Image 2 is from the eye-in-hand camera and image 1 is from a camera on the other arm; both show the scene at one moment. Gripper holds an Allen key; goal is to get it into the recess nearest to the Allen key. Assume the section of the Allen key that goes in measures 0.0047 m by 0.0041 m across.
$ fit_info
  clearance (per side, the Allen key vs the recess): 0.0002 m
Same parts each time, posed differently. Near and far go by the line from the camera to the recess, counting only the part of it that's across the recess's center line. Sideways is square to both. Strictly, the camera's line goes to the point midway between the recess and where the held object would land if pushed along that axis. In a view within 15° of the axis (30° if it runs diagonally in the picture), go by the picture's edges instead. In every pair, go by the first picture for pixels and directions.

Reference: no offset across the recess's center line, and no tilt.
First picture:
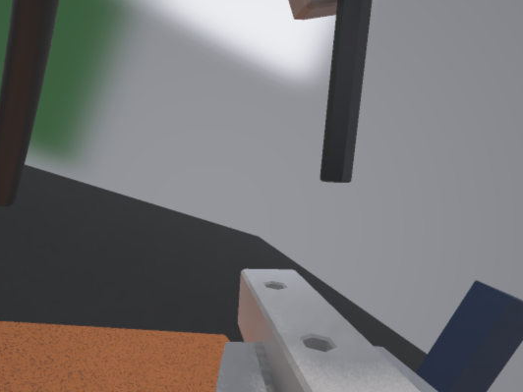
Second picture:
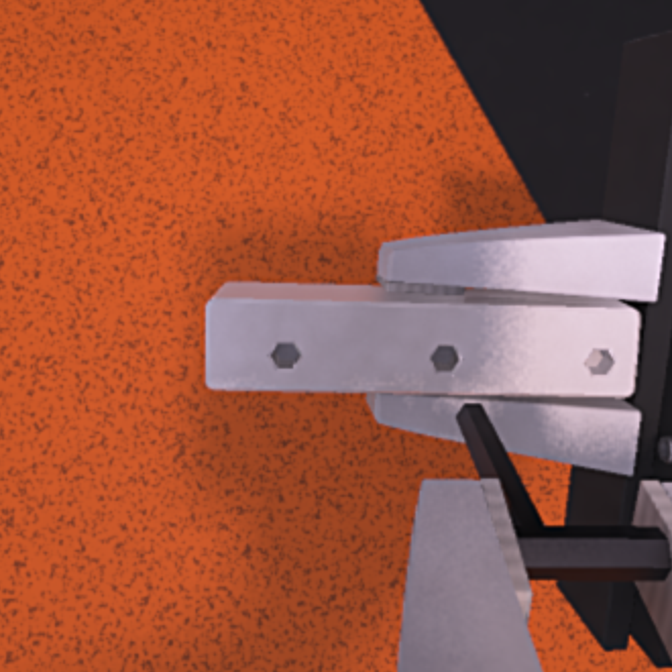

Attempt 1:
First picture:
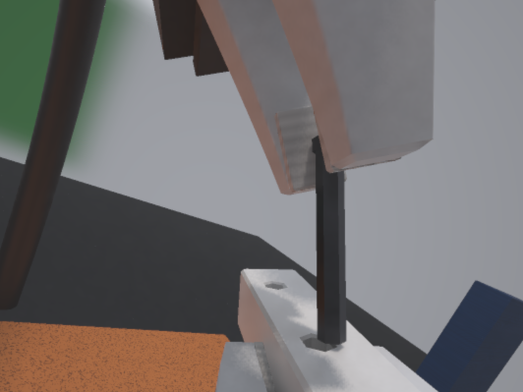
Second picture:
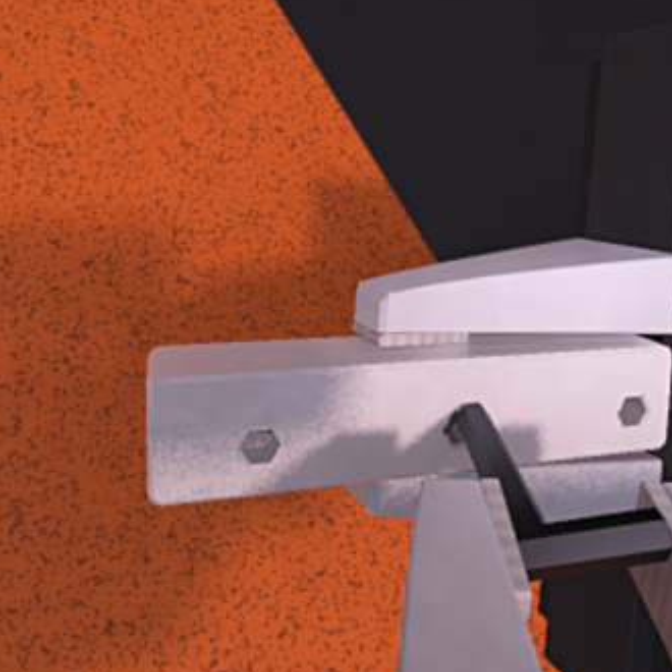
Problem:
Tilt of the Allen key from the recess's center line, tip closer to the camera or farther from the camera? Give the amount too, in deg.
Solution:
Closer, 13°
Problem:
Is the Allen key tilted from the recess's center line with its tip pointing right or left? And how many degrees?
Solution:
Right, 7°
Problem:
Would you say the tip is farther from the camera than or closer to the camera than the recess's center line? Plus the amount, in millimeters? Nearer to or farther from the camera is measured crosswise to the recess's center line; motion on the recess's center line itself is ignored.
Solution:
0 mm
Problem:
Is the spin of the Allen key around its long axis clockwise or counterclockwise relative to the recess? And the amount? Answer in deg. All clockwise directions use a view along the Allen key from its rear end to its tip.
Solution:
Counterclockwise, 9°
